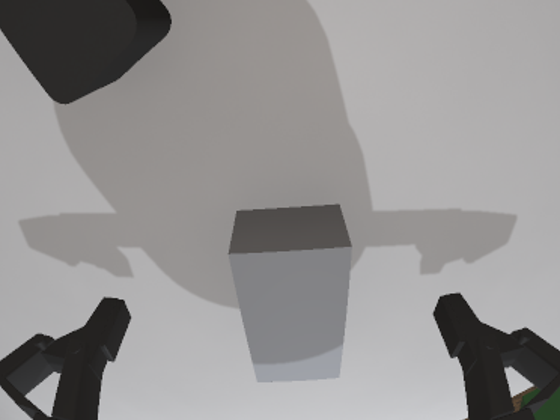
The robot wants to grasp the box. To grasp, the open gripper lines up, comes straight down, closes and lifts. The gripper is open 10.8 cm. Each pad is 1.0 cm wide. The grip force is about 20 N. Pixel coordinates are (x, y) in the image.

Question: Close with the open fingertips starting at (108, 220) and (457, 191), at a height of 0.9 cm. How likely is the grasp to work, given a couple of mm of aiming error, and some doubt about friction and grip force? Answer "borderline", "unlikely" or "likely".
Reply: borderline
